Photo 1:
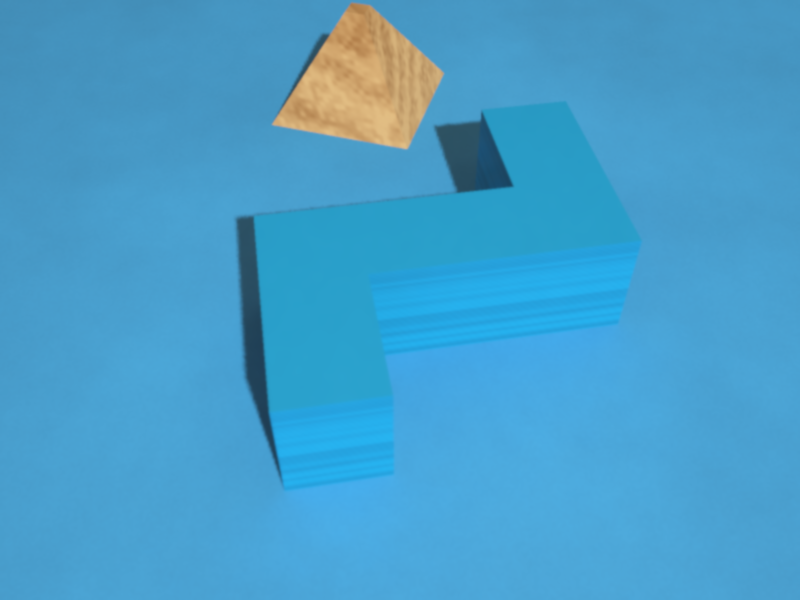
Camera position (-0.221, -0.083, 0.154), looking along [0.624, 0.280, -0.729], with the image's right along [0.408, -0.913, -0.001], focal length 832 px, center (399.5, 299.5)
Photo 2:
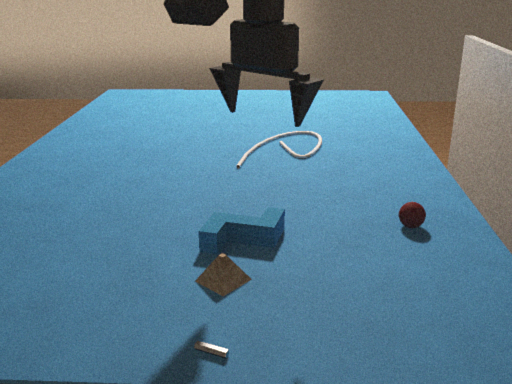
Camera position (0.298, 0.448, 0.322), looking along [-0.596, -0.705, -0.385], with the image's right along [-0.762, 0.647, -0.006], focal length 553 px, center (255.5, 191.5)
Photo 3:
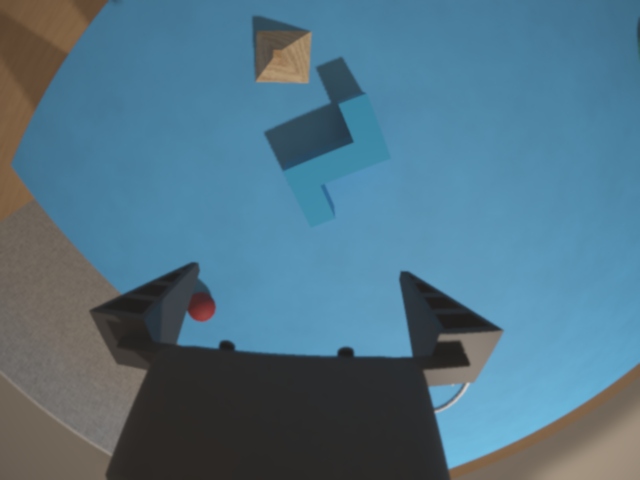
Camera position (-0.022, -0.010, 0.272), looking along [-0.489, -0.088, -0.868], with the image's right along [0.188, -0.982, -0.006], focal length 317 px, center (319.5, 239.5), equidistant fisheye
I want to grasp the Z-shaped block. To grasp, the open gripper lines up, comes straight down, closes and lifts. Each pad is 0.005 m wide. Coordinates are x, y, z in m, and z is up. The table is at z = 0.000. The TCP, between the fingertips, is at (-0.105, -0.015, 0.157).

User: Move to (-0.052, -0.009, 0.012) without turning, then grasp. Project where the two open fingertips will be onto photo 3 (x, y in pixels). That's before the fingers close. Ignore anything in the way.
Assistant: (256, 110) and (370, 114)

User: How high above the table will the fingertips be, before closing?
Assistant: 0.012 m

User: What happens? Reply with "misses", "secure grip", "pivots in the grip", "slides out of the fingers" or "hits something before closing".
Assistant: hits something before closing

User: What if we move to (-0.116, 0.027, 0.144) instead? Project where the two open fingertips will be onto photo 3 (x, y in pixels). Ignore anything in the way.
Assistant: (137, 256) and (307, 265)

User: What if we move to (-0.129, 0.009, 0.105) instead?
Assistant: (189, 245) and (333, 251)
